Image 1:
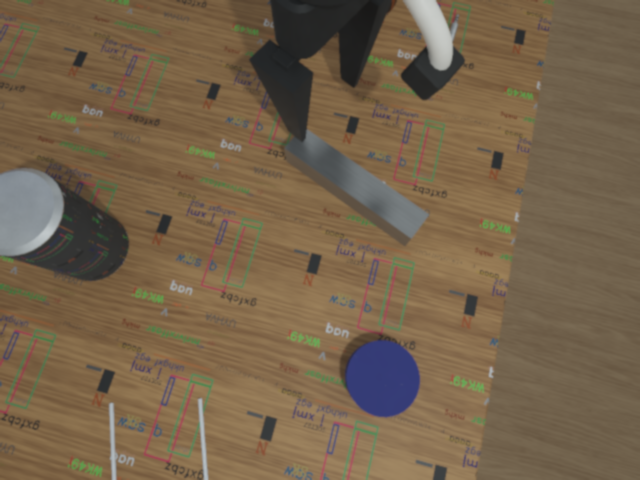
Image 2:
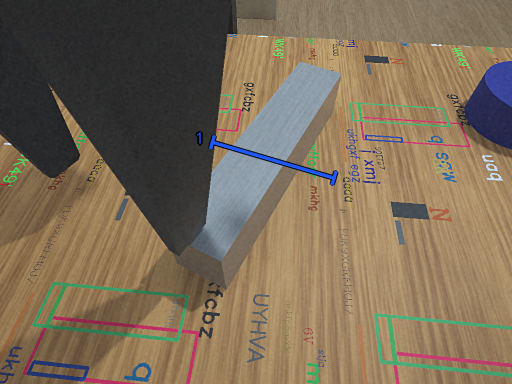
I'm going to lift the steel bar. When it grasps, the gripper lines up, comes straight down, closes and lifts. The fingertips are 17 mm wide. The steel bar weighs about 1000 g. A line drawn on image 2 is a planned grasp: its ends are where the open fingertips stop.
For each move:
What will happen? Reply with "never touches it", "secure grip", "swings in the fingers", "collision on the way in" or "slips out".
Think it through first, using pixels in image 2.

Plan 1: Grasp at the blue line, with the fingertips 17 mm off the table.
Open fingertips: [212, 142] and [334, 178]
Way in: clear.
The fingers overlap it by 14 mm from their tips.
Width at the pads: 30 mm
Once gripped, the pads press on it about 5° from head-on.
Weight: about 1000 g
Center of mass: [269, 157], 3 mm horizontally from the middle of where it's gripped
The pads can hold that.
Answer: secure grip
